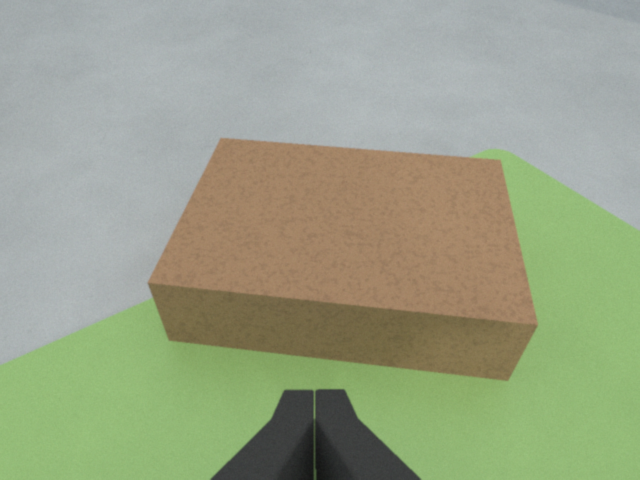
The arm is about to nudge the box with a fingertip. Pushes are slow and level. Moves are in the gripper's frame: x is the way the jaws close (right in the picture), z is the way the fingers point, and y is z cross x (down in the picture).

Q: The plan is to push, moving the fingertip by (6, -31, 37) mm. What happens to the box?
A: It slides along with almost no turn.
